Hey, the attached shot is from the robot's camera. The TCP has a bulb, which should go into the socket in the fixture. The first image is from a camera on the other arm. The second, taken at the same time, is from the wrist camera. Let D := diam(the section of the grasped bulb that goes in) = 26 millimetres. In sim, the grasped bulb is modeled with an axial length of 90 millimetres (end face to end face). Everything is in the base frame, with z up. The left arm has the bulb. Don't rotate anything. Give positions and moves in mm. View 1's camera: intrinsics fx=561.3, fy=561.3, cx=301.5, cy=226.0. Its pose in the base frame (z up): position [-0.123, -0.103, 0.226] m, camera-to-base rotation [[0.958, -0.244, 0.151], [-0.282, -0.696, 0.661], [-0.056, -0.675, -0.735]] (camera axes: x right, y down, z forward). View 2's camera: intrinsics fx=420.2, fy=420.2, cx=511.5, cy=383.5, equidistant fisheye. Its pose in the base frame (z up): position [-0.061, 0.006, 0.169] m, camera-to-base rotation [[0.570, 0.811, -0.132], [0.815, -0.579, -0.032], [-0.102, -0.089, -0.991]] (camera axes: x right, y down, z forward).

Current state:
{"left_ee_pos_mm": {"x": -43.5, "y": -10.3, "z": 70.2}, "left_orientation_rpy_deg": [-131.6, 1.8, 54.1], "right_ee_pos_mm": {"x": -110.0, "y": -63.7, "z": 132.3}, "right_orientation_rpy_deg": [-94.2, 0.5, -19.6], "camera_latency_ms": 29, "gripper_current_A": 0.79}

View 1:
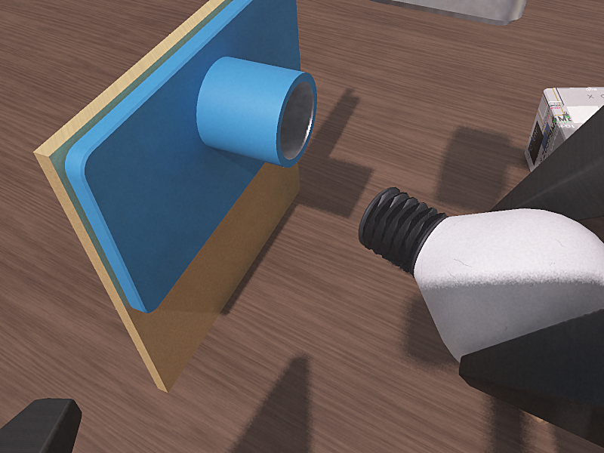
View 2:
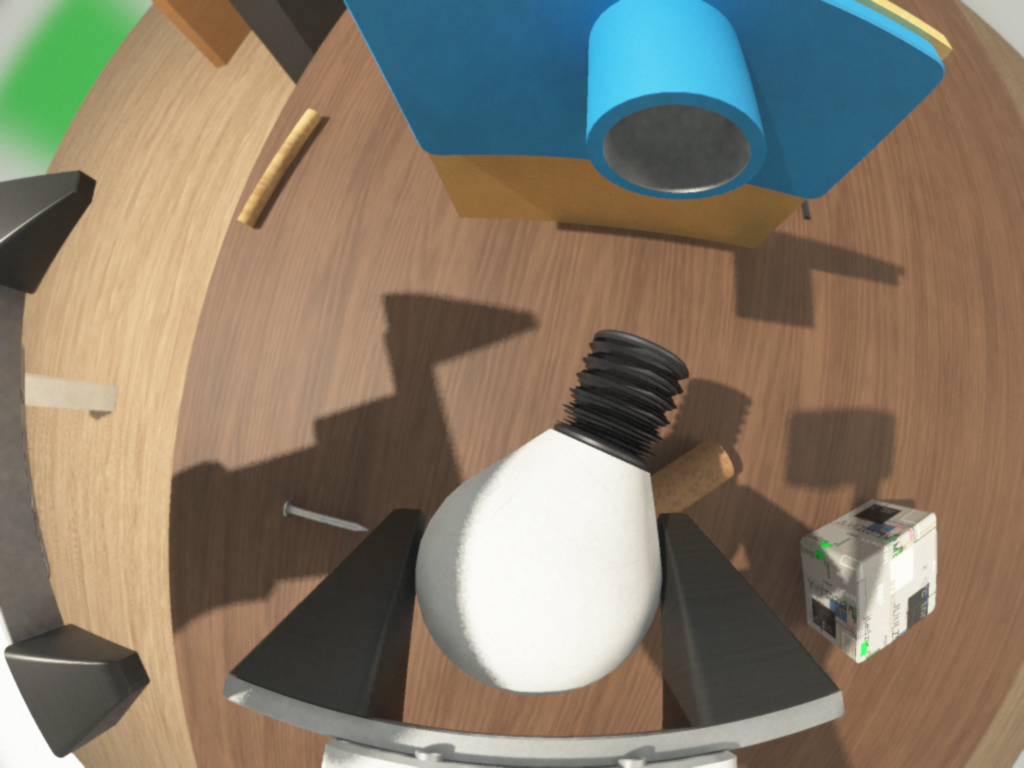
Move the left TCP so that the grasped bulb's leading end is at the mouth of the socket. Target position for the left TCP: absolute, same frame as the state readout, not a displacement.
{"x": -67.4, "y": 8.9, "z": 107.5}
